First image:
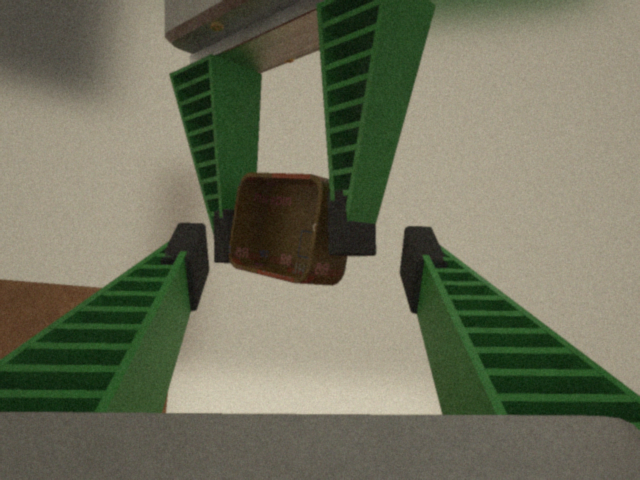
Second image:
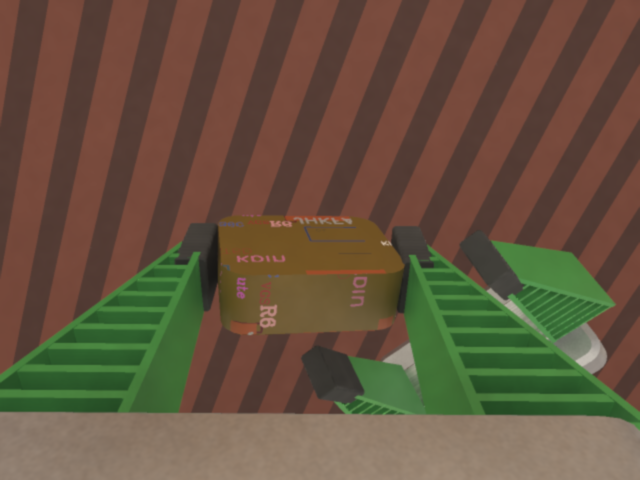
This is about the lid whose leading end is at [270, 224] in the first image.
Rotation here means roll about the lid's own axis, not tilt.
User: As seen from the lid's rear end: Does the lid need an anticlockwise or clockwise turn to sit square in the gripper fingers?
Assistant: Clockwise
